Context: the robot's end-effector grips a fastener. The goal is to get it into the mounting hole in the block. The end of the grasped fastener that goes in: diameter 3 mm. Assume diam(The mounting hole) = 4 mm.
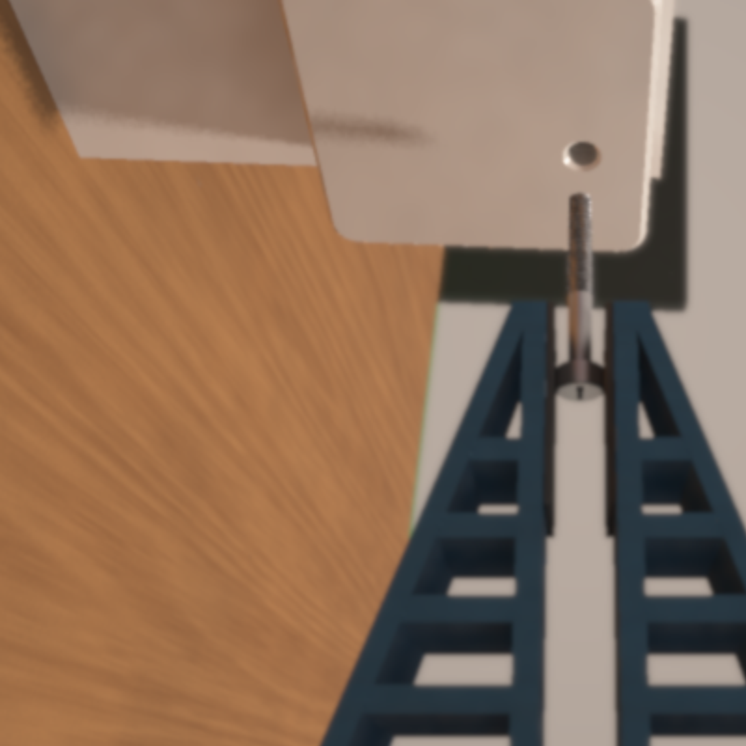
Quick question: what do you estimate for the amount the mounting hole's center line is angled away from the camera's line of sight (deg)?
39 degrees

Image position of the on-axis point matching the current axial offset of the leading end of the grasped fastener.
x=579, y=195

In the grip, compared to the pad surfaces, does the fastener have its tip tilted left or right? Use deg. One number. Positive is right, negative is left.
0

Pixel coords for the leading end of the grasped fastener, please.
x=580, y=198

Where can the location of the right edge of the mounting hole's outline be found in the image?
x=597, y=157

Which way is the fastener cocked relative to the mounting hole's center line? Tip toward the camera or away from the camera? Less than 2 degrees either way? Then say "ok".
toward

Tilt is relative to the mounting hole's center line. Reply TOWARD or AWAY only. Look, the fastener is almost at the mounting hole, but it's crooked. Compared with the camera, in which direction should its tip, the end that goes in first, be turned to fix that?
AWAY

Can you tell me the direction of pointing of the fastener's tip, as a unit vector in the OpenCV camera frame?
[0.00, -0.89, 0.46]

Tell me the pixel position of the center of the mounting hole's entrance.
x=582, y=156

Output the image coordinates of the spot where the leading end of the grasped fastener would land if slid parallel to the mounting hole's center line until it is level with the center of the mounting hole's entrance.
x=582, y=160

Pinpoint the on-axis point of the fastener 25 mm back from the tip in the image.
x=580, y=376
